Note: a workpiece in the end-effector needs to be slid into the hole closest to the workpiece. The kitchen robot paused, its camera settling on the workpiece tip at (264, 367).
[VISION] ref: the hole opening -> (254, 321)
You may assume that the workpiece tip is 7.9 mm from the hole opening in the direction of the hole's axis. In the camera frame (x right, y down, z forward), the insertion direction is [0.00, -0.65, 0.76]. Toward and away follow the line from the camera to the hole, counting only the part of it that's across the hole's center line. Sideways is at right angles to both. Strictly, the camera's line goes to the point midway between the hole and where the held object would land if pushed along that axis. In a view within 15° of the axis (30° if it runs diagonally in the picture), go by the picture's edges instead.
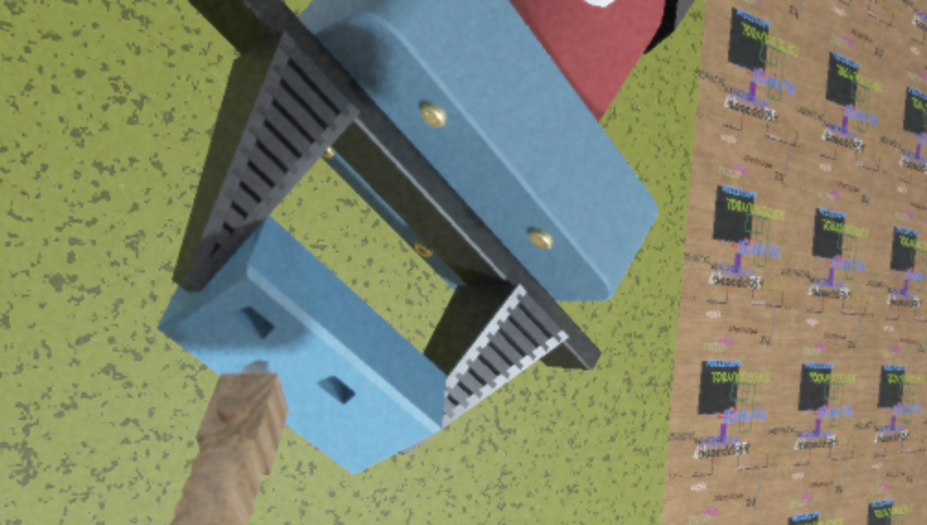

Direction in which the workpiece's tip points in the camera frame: [0.02, -0.67, 0.74]
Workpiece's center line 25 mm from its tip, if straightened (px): (223, 487)
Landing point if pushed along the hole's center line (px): (274, 336)
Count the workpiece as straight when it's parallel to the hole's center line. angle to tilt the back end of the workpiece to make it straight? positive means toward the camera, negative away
+2°
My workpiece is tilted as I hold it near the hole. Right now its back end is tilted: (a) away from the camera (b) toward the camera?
a
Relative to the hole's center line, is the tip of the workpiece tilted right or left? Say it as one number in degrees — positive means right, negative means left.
0
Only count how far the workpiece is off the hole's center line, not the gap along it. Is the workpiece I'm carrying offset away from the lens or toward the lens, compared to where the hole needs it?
It's offset away from the lens.
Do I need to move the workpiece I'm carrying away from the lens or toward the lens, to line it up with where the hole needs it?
I need to move it toward the lens.
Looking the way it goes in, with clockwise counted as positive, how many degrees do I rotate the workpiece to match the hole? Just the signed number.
-36
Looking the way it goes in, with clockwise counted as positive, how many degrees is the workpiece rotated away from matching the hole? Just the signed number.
+36
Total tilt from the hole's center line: 2°
